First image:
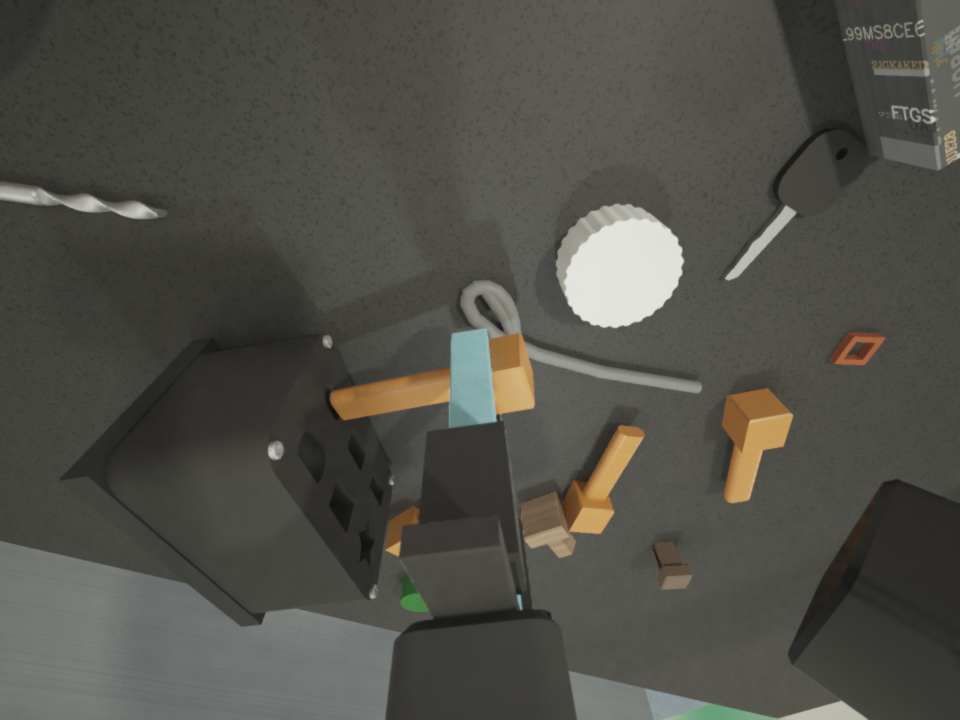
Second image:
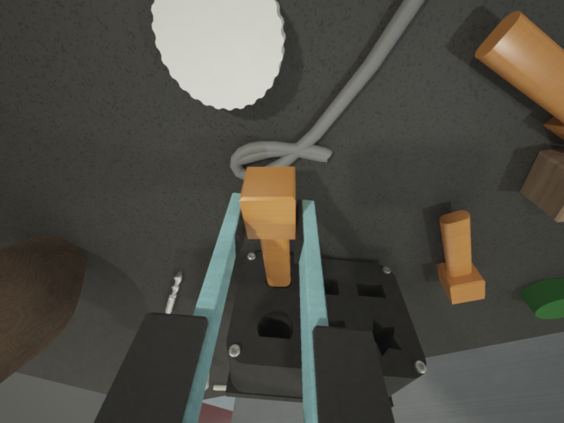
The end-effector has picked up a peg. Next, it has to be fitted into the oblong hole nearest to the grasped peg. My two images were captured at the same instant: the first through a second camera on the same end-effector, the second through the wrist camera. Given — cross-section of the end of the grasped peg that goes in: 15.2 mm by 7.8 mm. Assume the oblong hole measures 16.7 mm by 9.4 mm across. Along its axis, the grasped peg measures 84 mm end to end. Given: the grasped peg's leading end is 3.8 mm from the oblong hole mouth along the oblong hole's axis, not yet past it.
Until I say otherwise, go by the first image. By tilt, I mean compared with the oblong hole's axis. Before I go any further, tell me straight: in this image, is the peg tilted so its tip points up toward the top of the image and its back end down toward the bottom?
No
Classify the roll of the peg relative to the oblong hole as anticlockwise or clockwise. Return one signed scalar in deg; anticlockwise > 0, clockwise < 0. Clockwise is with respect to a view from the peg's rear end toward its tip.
0.7
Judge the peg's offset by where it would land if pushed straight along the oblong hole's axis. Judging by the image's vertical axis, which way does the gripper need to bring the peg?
Up
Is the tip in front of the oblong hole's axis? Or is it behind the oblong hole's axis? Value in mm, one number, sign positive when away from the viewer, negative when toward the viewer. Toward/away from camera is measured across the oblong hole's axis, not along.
-1.8
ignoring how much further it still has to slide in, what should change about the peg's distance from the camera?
make it farther
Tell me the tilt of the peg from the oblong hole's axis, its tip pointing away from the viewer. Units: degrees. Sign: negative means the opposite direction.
9.5
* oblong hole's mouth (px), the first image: (332, 402)
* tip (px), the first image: (340, 405)
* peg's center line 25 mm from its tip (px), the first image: (391, 395)
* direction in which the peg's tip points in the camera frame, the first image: [-0.96, 0.19, 0.23]
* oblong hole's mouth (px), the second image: (278, 280)
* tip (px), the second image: (278, 280)
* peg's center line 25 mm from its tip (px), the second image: (276, 260)
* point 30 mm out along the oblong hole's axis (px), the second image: (282, 252)
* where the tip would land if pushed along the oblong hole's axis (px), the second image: (278, 284)
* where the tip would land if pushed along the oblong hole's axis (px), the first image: (331, 406)
